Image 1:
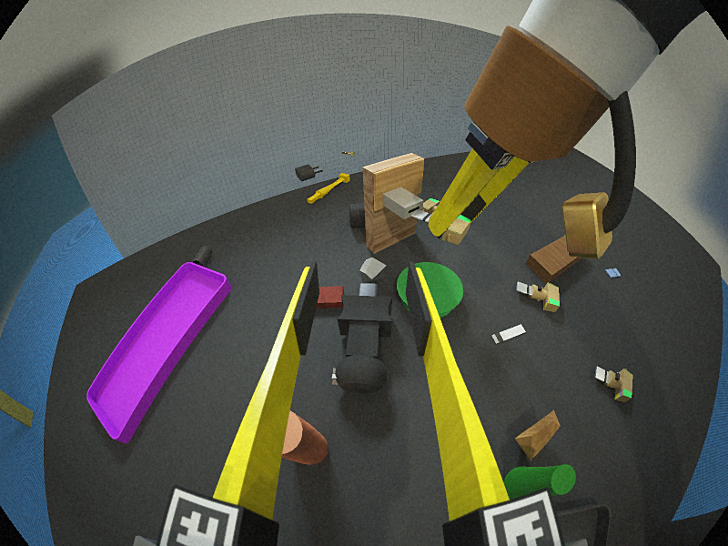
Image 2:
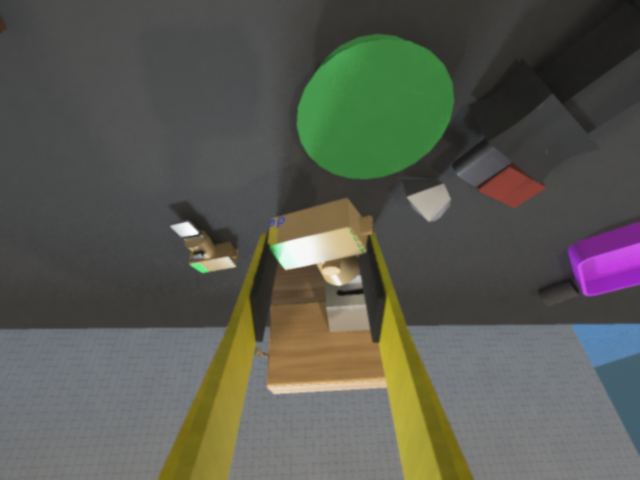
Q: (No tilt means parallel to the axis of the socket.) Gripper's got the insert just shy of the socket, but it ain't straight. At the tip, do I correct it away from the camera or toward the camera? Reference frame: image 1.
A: Away

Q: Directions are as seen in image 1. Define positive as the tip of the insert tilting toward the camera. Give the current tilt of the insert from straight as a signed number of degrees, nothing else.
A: 14

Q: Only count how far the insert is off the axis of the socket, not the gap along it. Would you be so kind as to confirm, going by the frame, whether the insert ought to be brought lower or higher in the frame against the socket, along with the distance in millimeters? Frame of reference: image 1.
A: Higher, 2.4 mm

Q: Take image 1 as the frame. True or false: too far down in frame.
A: True

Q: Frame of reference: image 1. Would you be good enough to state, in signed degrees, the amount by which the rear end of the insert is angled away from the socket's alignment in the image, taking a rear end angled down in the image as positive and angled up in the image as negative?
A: -13°

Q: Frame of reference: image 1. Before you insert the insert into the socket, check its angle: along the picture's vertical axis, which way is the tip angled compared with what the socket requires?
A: Down

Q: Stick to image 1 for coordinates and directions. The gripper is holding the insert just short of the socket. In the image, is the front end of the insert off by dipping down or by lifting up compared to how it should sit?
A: down
